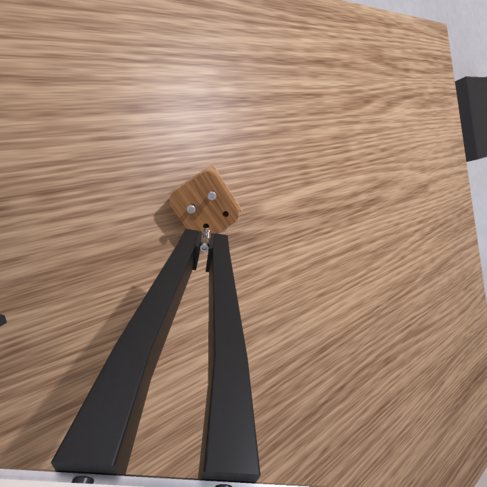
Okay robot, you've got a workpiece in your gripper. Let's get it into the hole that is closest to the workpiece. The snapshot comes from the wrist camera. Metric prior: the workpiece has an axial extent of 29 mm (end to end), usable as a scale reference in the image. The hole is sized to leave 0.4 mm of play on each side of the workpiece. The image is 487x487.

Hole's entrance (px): [206, 226]
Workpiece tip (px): [206, 230]
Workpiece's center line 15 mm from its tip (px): [205, 239]
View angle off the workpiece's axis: 23.4°
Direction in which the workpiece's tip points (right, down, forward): [-0.06, -0.44, 0.90]

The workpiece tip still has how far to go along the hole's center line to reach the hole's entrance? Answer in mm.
Hard to tell from nearly end-on: about 0 to 21 mm. A look from the side would help.
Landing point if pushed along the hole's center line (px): [208, 225]

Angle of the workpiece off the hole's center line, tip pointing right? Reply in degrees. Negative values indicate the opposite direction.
-0.4

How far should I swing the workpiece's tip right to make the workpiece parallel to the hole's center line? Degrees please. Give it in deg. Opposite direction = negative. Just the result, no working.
0.4

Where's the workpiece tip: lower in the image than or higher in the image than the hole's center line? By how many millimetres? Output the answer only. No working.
1.1 mm higher

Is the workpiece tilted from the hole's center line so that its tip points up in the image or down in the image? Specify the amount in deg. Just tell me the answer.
8.5° up

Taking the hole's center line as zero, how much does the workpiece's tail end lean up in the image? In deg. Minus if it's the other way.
-8.5
